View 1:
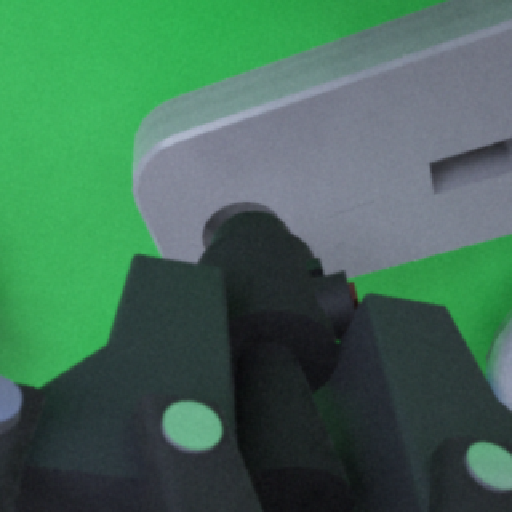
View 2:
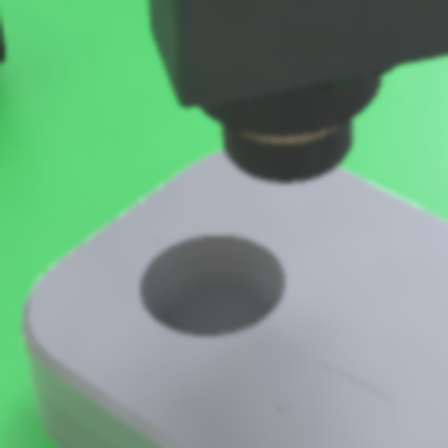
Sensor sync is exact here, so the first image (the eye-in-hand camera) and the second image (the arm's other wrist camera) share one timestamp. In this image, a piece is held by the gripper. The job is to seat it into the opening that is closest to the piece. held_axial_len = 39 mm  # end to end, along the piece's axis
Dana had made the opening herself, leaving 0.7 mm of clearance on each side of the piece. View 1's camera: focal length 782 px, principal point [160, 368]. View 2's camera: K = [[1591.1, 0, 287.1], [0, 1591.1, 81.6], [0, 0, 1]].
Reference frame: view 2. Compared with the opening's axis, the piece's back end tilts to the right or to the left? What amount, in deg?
0°
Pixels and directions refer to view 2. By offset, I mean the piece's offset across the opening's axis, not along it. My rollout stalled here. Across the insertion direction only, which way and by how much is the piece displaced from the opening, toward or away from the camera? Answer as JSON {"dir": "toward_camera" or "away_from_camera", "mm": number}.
{"dir": "away_from_camera", "mm": 3}
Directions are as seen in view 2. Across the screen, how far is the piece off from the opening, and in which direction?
7 mm to the right
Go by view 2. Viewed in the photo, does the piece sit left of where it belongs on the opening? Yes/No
No
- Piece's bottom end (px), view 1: [250, 242]
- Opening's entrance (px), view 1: [242, 235]
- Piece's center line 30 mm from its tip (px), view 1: [275, 431]
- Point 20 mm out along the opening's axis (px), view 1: [254, 335]
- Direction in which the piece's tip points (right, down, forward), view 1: [0.00, -0.74, 0.68]
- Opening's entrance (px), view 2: [212, 283]
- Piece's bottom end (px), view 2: [288, 143]
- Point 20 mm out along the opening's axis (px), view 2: [194, 80]
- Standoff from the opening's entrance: 11 mm
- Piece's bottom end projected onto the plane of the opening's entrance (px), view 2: [293, 248]
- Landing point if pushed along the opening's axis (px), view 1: [244, 191]
